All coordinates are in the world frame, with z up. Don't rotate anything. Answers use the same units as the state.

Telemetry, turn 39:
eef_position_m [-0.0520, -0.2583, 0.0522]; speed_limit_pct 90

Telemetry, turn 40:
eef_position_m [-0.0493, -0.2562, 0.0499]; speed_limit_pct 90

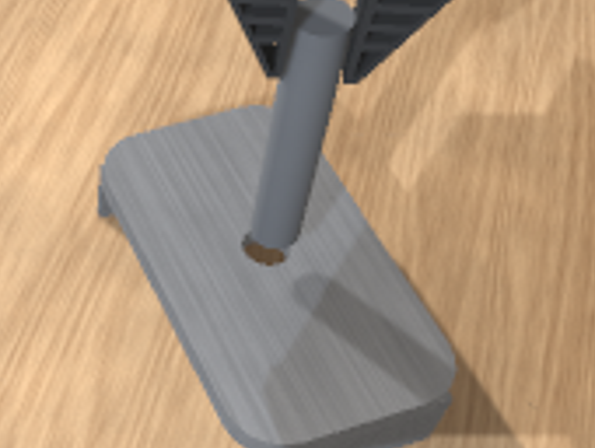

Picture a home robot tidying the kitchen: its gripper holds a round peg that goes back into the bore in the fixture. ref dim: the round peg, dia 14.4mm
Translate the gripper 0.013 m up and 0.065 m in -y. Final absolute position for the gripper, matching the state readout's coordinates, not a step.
[-0.0493, -0.3212, 0.0629]
